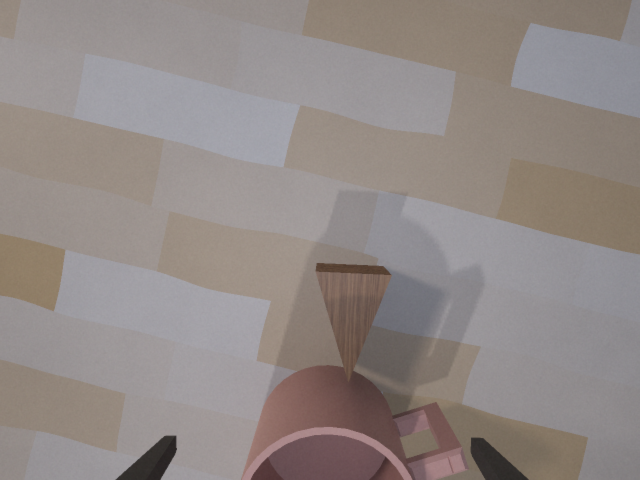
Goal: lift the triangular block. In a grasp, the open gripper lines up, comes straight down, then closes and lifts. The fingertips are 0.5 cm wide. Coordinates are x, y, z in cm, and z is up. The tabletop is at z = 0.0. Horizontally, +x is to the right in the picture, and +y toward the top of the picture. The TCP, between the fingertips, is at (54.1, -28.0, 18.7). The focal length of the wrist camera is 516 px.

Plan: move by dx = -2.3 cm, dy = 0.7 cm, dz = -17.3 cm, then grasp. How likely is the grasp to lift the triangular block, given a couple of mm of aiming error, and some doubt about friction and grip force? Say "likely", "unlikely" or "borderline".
unlikely
